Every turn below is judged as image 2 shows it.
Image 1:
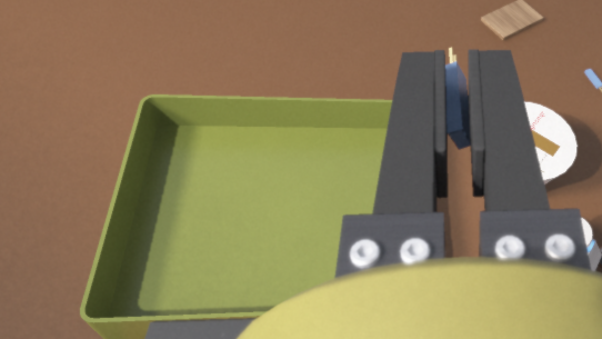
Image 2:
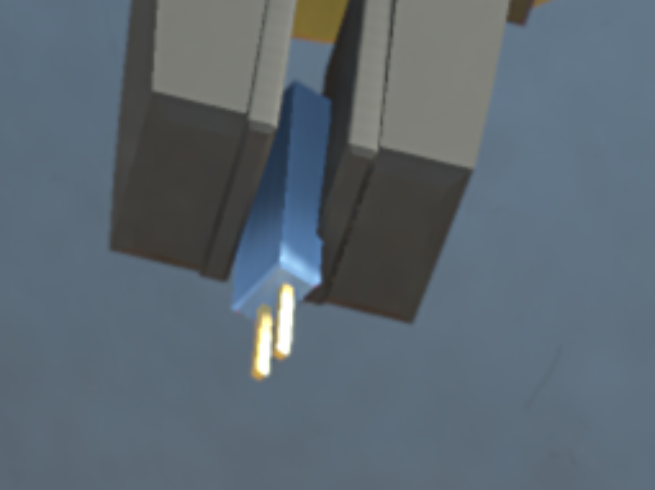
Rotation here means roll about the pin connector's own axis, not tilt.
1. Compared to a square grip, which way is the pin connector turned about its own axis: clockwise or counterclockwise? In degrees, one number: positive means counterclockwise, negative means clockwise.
-22
